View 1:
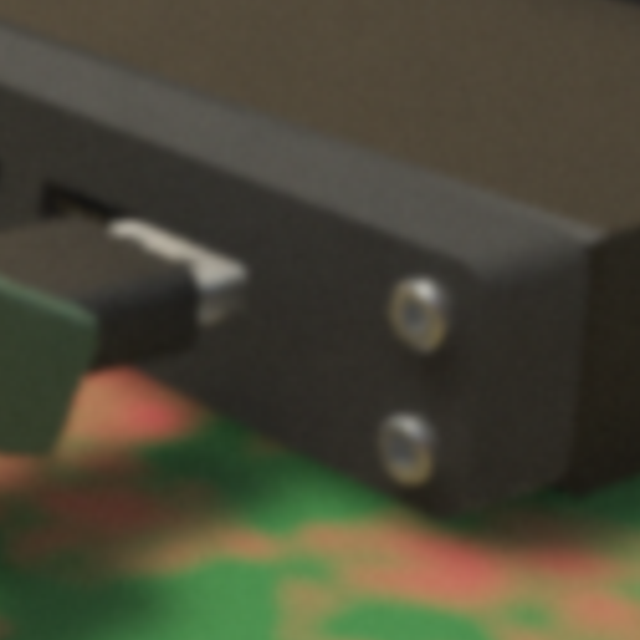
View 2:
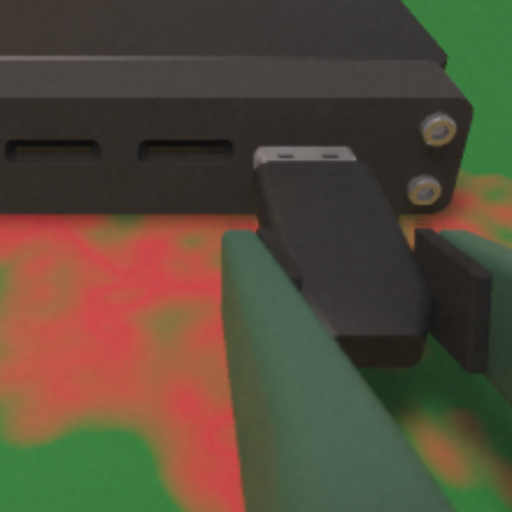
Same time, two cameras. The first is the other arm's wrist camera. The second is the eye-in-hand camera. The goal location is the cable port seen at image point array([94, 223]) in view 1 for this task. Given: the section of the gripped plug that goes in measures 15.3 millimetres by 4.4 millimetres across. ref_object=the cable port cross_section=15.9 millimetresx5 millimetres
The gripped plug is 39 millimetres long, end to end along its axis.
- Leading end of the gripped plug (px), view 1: (185, 267)
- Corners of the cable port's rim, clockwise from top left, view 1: (40, 175), (153, 223), (149, 273), (38, 224)
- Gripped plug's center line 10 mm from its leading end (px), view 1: (99, 289)
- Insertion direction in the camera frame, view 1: [0.81, -0.13, 0.57]
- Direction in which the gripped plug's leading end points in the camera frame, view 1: [0.81, -0.13, 0.57]
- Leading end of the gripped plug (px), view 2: (302, 158)
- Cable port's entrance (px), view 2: (186, 152)
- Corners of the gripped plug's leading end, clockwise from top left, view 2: (254, 146), (353, 146), (349, 169), (252, 169)
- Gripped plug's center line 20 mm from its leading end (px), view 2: (332, 241)
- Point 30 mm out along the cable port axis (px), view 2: (200, 280)
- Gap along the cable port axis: 5.4 mm
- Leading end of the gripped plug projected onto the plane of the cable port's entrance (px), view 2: (295, 139)
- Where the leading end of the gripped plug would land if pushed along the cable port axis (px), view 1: (229, 256)
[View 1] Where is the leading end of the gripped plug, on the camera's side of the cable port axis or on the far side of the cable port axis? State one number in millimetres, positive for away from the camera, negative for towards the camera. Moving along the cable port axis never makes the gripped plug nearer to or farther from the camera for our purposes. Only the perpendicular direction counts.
-17.0
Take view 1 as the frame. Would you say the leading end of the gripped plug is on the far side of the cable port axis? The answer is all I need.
No
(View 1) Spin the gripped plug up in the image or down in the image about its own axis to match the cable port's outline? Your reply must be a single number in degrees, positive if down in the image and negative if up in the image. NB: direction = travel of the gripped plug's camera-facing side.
0
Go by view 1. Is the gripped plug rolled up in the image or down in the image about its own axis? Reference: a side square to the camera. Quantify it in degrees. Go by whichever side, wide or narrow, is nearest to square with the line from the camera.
28° down
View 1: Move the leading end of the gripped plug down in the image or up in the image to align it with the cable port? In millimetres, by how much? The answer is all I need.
5.8 mm up
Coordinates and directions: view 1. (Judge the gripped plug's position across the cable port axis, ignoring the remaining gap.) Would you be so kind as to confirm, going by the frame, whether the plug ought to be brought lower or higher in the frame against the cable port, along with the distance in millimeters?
Higher, 5.8 mm
